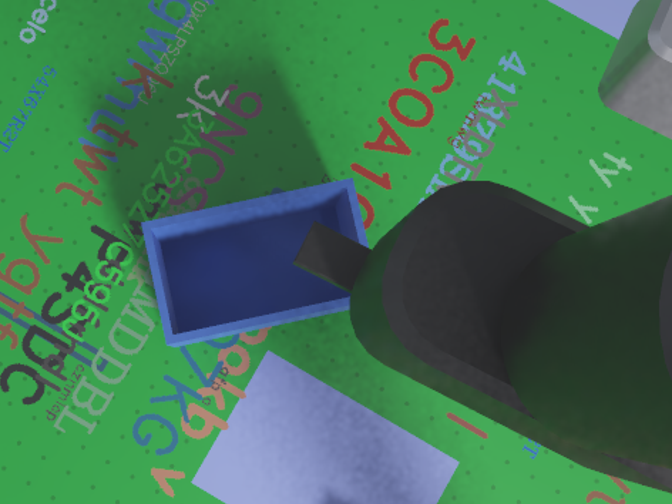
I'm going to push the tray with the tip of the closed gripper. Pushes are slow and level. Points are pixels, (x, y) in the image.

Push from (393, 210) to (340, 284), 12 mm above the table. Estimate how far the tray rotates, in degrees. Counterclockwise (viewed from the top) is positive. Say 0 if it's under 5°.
-18
